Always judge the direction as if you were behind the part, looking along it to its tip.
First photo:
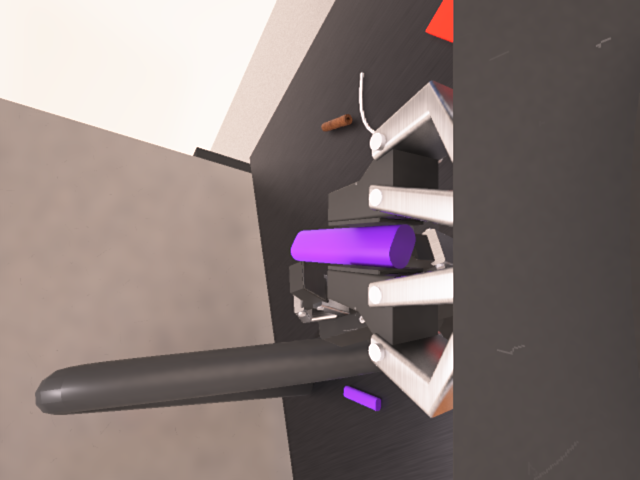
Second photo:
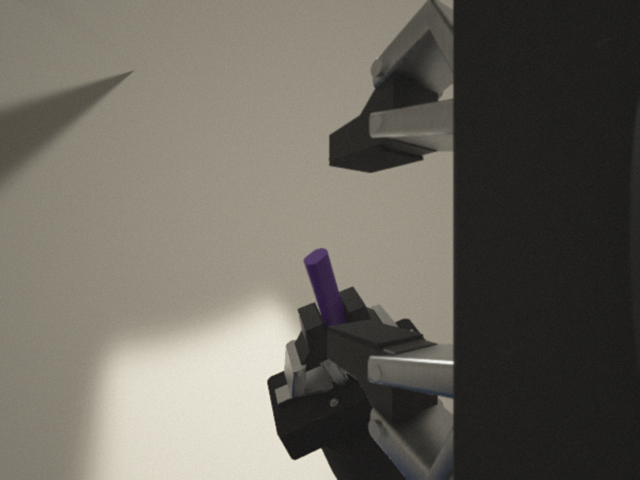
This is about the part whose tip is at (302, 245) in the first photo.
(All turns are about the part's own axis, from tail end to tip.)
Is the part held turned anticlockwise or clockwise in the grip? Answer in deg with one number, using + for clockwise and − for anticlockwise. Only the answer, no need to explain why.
+27

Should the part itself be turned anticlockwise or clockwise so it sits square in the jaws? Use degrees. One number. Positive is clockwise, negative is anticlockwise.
-27
